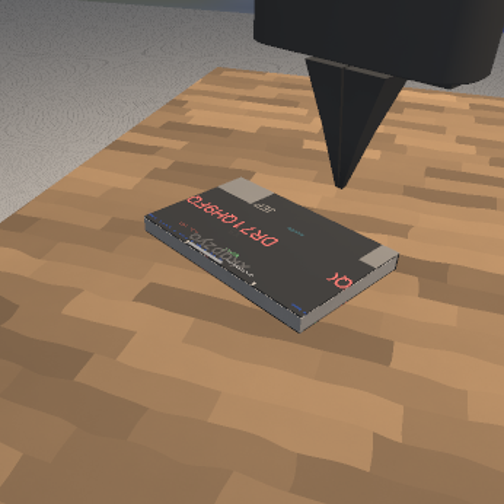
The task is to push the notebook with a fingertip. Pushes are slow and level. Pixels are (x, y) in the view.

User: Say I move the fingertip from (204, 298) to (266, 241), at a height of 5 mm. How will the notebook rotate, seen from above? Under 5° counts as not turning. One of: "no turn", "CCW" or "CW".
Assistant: no turn
